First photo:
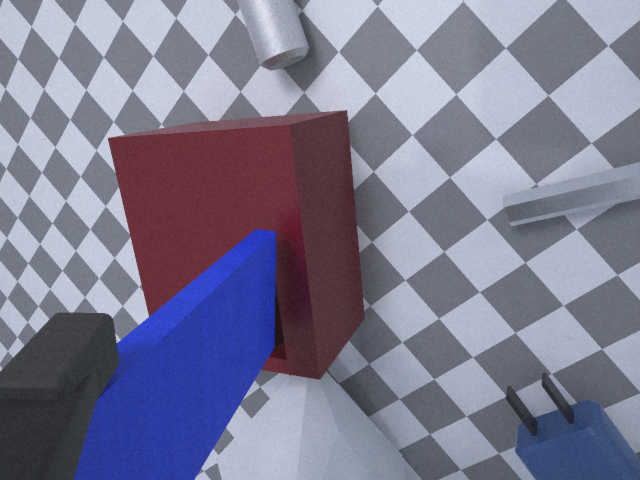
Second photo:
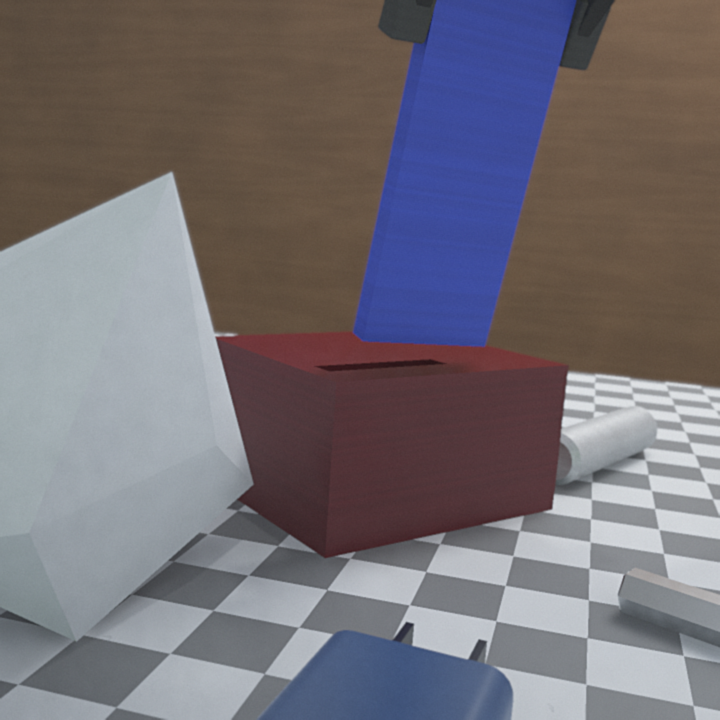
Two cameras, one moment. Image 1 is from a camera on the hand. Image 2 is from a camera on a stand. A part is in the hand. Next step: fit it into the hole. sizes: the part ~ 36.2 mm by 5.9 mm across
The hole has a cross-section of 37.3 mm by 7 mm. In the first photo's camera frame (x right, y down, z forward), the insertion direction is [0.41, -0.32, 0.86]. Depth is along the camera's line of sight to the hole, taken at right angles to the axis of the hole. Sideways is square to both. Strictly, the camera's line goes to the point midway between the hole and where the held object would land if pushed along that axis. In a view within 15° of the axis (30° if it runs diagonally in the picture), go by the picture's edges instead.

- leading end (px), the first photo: (265, 290)
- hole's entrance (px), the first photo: (269, 305)
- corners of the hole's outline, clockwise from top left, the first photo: (250, 247), (270, 248), (286, 359), (267, 356)
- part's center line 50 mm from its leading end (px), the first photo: (182, 392)
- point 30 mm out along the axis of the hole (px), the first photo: (210, 355)
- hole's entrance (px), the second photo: (383, 364)
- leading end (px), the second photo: (420, 340)
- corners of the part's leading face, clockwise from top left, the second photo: (352, 333), (472, 339), (484, 347), (362, 341)
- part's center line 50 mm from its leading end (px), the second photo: (467, 142)
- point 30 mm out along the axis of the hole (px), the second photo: (391, 246)
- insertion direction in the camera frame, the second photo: [-0.07, 0.98, 0.18]
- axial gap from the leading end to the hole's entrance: 7 mm
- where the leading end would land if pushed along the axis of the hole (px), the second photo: (418, 366)
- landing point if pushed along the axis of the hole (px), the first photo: (277, 281)
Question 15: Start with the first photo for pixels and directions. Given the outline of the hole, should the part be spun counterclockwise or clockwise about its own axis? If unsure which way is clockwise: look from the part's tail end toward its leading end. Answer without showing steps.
counterclockwise
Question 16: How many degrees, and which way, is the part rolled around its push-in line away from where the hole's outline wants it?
8° clockwise.
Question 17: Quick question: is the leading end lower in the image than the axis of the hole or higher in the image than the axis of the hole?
higher
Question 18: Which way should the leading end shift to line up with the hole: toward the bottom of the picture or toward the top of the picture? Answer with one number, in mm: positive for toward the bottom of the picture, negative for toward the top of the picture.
+4
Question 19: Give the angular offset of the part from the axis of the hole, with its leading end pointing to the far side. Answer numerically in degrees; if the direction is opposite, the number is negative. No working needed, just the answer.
+10
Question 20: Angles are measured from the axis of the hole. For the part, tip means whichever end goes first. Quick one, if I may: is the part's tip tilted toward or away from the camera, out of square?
Away
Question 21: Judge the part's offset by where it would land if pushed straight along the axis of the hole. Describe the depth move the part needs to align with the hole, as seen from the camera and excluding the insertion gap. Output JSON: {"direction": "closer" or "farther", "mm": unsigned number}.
{"direction": "farther", "mm": 8}
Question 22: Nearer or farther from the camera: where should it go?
farther
